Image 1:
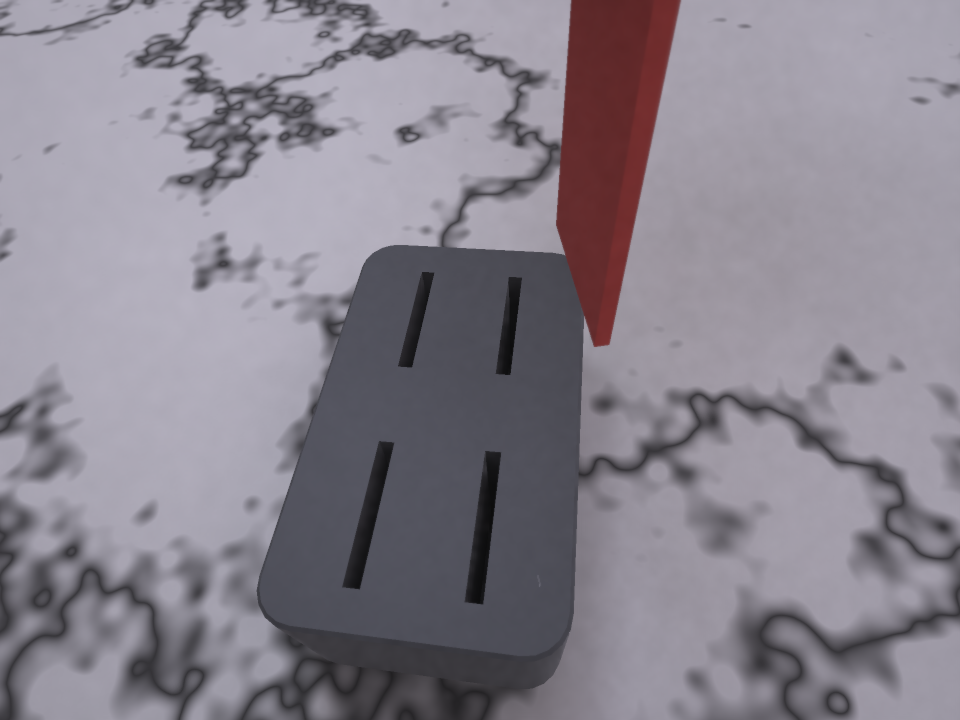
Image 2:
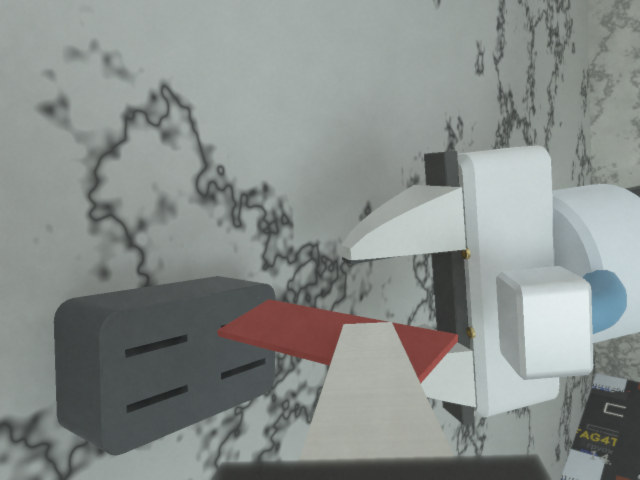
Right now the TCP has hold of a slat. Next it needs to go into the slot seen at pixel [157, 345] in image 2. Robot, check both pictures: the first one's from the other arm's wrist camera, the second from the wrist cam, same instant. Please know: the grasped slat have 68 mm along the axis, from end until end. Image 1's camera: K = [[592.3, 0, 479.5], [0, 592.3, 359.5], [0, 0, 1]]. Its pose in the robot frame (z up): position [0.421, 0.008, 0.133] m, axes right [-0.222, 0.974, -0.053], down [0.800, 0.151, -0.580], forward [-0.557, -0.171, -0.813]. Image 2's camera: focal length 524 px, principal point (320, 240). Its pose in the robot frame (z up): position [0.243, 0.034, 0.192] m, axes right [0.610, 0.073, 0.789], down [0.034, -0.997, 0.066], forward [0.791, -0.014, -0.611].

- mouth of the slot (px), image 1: (509, 322)
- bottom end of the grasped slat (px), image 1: (580, 281)
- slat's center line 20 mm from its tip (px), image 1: (595, 159)
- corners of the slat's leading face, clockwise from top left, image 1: (555, 225), (568, 224), (609, 345), (593, 348)
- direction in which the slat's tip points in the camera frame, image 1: [0.05, 0.58, 0.81]
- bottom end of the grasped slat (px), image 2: (244, 316)
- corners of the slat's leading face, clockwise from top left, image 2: (216, 330), (268, 299), (269, 304), (217, 336)
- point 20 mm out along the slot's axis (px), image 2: (196, 357)
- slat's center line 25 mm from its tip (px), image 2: (303, 330)
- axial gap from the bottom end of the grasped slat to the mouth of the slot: 27.3 mm
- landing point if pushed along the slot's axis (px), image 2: (190, 304)
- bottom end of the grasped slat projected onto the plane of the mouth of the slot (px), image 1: (567, 386)
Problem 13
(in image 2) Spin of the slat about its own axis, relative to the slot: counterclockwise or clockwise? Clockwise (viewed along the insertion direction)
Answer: counterclockwise
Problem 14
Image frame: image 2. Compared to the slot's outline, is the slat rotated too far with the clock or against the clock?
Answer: against
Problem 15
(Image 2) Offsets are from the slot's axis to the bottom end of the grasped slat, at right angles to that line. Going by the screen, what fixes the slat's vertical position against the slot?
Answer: Bring it lower
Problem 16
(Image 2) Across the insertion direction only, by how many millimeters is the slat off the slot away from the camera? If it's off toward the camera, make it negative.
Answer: +8.0 mm
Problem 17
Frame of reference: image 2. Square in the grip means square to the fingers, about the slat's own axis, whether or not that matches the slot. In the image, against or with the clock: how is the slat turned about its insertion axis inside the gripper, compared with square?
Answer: against the clock
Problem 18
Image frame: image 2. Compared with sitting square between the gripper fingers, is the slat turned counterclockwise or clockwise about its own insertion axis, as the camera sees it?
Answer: Counterclockwise
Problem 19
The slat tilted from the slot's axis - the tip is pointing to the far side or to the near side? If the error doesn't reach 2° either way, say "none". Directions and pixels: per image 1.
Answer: none
